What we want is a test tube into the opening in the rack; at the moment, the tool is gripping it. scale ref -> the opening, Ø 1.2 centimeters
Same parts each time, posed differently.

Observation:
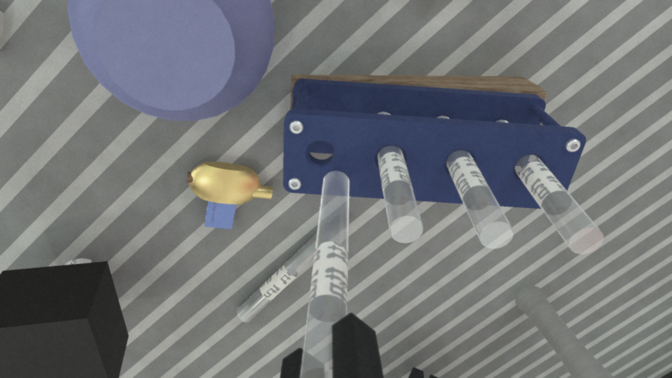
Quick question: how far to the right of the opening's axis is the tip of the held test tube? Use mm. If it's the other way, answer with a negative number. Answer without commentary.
7.2
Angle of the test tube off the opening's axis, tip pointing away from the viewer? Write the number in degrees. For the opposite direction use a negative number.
-1
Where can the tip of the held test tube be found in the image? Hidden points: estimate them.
(336, 181)
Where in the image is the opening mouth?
(321, 154)

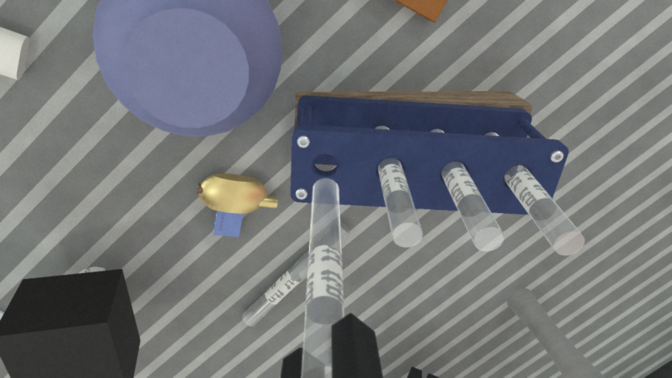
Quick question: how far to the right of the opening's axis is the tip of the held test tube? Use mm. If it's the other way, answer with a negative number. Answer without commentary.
0.0
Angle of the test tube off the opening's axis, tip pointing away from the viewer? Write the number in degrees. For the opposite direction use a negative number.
0
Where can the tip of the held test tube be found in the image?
(325, 188)
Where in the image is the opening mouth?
(325, 166)

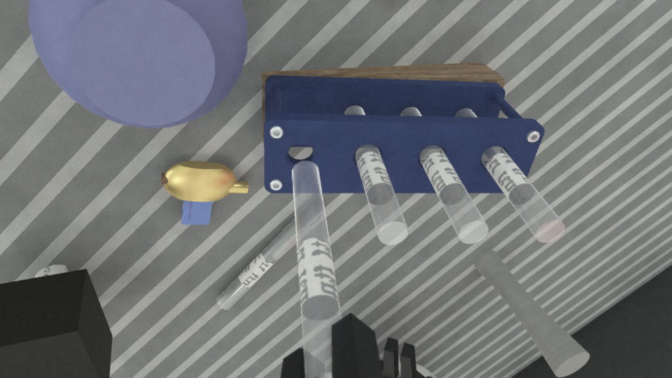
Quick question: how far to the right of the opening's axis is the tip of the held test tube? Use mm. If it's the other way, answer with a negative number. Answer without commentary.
1.1
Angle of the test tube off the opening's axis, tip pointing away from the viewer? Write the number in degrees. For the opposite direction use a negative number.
0
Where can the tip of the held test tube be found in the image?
(305, 170)
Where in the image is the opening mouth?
(301, 156)

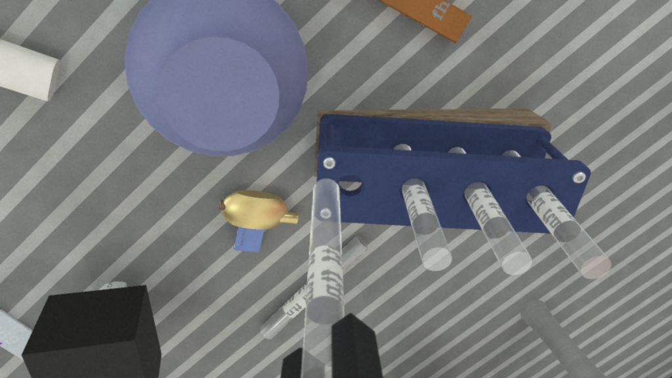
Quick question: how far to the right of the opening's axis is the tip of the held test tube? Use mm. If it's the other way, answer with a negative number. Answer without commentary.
-11.2
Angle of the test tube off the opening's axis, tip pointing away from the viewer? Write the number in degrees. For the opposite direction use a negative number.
0
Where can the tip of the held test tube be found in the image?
(326, 189)
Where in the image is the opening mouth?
(350, 186)

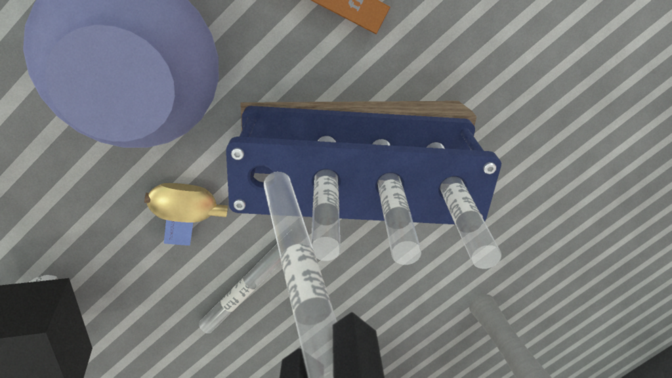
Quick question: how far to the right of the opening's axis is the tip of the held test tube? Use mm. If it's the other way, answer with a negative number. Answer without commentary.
6.9
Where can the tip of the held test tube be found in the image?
(276, 182)
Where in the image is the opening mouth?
(262, 178)

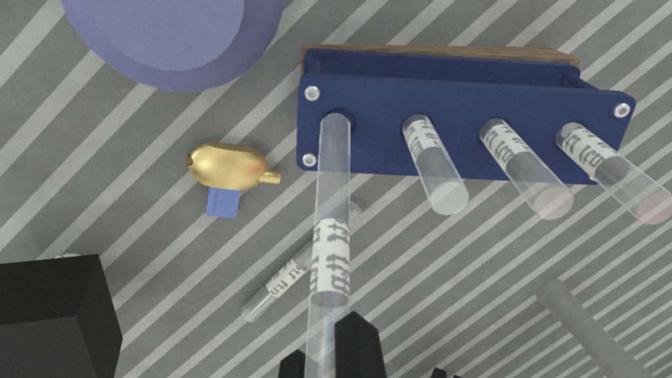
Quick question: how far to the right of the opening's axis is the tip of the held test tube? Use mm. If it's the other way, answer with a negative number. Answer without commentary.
-1.5
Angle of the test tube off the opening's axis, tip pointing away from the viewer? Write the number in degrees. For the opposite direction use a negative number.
-22
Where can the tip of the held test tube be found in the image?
(335, 123)
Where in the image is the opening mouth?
(339, 125)

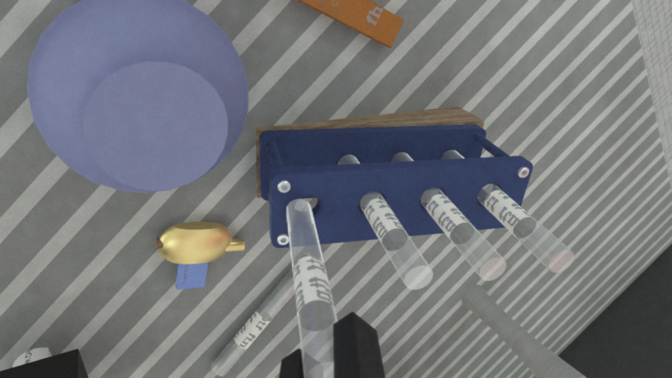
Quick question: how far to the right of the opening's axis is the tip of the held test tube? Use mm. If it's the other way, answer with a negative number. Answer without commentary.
-4.1
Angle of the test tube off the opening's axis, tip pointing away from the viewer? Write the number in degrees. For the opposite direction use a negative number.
8
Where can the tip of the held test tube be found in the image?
(298, 209)
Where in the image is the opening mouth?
(307, 208)
